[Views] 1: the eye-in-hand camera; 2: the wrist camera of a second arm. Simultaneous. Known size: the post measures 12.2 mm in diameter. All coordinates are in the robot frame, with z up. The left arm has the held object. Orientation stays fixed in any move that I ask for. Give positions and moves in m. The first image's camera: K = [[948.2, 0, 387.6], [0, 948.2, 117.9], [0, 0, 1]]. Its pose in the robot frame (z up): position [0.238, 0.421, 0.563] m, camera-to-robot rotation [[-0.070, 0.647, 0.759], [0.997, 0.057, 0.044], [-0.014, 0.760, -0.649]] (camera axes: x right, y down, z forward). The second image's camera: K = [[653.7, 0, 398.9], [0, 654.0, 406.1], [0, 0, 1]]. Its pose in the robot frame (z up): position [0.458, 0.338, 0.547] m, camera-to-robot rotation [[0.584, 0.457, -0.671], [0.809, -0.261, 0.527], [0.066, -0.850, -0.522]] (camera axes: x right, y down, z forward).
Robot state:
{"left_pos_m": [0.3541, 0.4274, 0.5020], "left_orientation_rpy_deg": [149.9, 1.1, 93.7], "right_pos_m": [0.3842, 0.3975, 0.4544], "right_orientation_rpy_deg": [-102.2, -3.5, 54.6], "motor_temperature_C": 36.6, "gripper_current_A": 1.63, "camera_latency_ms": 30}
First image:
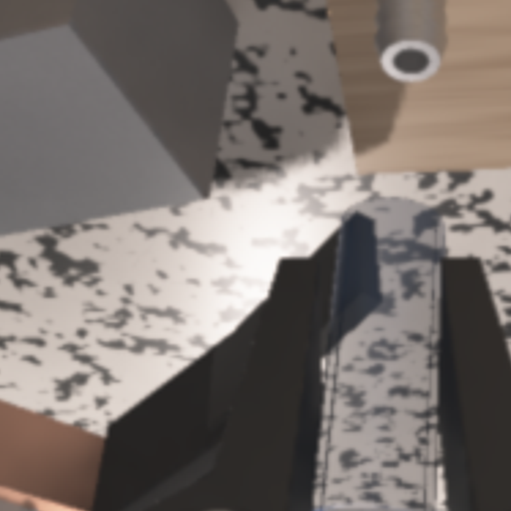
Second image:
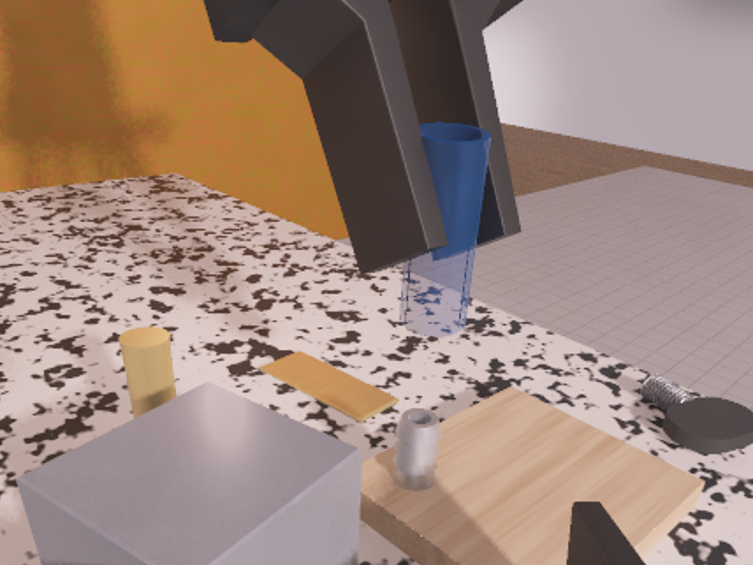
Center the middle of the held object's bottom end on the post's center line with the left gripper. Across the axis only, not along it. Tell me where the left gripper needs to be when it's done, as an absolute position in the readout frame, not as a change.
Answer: [0.3503, 0.4297, 0.5020]
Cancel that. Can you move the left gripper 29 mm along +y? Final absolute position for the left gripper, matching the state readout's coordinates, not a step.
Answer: [0.3541, 0.4564, 0.5020]
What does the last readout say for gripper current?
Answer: 1.63 A
